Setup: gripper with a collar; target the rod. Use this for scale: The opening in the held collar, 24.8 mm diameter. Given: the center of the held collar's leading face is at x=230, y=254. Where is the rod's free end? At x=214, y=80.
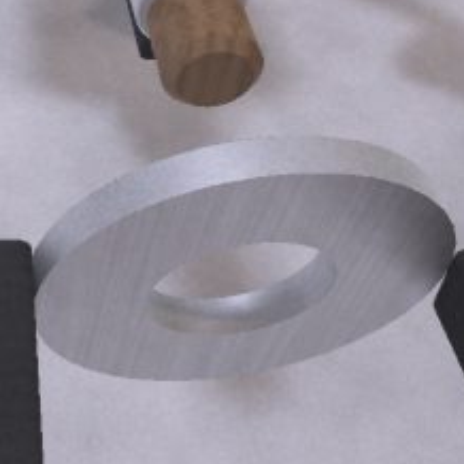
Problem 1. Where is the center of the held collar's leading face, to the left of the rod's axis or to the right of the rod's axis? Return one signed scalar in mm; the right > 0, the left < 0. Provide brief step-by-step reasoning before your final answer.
Leading end at x=230, y=254, rod at x=214, y=80
Gap along the axis ≈ 31.3 mm
Pushed straight on, it lands at x=182, y=85
Its miss has a component of 32.3 px to the left
Scale that way ≈ 6.41 px/mm
Offset = 32.3 / 6.41 = 5.0 mm
=> -5.0
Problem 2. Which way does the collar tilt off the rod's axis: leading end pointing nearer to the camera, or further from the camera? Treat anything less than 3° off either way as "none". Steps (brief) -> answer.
If it were straight, the collar would be seen about 57° from end-on
It's seen about 63° from end-on
Its back end leans 63 - 57 = 6° further from the camera, so its leading end points nearer to the camera
=> nearer
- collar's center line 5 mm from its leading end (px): x=240, y=289
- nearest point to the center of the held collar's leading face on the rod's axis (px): x=268, y=249
